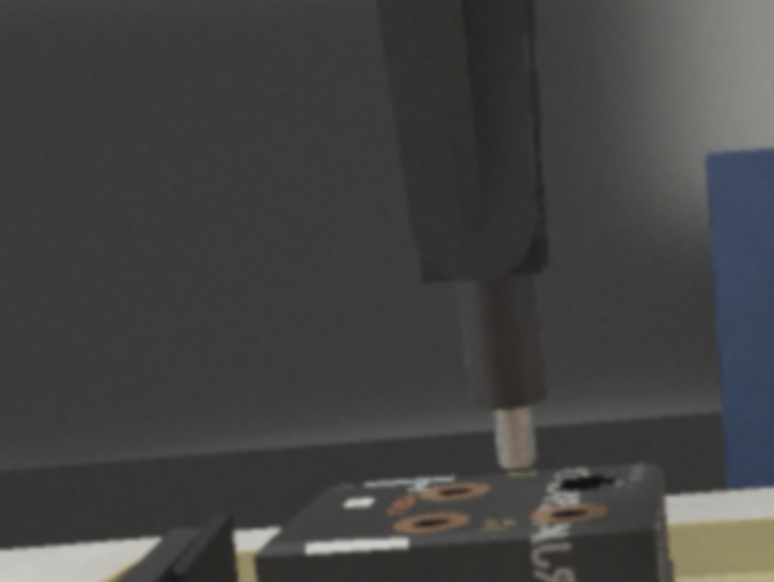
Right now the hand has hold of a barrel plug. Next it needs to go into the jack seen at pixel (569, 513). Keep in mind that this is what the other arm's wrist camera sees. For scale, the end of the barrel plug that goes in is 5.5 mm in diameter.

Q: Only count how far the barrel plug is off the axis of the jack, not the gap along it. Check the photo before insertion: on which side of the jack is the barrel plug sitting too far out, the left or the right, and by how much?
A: The left, 6.9 mm

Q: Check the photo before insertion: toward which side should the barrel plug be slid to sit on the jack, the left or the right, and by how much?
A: The right, 6.9 mm

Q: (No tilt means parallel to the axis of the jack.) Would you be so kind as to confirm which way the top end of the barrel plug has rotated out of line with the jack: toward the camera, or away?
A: Toward

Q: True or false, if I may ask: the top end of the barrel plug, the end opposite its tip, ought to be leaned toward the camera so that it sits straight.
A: False

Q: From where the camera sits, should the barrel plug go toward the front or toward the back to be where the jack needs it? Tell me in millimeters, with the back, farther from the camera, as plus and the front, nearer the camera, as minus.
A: +4.7 mm

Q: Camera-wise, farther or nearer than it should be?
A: Nearer

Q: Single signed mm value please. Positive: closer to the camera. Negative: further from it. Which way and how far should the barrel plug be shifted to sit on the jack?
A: -4.7
